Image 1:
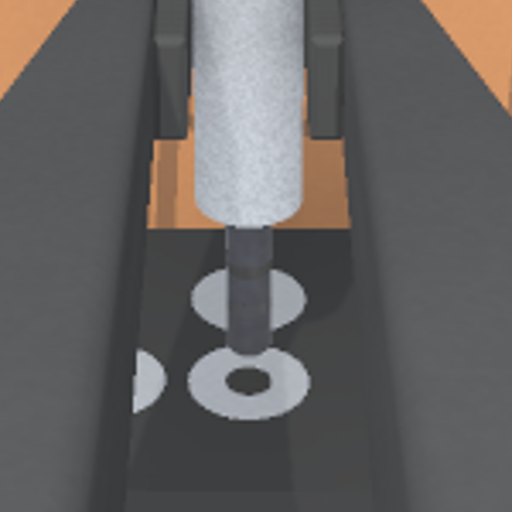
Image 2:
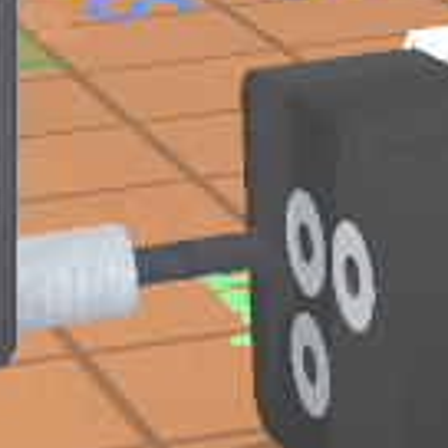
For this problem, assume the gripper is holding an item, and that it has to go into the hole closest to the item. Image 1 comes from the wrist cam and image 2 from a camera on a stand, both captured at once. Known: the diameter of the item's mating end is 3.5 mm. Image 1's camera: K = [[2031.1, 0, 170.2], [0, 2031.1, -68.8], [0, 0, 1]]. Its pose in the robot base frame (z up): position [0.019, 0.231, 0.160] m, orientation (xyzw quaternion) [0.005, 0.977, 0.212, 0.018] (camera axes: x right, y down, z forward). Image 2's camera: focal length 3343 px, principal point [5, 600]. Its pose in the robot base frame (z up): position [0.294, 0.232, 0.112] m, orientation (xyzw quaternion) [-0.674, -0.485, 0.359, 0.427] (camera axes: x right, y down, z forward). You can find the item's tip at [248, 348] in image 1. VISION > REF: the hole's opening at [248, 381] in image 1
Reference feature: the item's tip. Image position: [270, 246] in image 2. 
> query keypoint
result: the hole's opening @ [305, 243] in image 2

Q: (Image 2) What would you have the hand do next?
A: It's lined up and straight, so guide it straight in.
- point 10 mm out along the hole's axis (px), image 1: [248, 277]
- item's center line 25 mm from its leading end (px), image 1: [248, 72]
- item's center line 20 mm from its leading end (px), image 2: [58, 278]
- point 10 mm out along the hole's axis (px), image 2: [201, 258]
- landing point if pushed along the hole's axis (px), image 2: [305, 241]
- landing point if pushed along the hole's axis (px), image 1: [248, 382]

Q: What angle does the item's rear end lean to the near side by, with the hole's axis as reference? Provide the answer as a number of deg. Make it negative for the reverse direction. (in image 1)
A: 0
